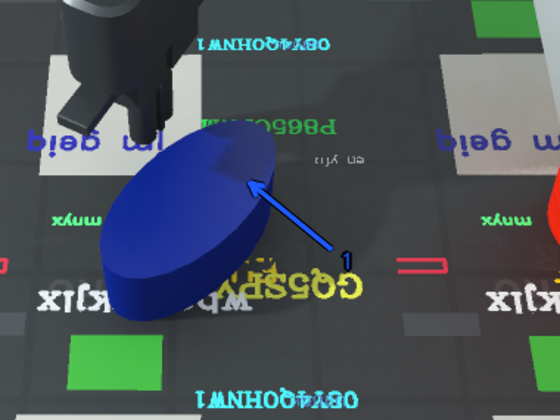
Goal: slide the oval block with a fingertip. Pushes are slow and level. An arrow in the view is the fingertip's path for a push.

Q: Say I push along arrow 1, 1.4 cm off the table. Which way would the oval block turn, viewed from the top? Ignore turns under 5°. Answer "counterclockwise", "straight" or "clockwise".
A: counterclockwise
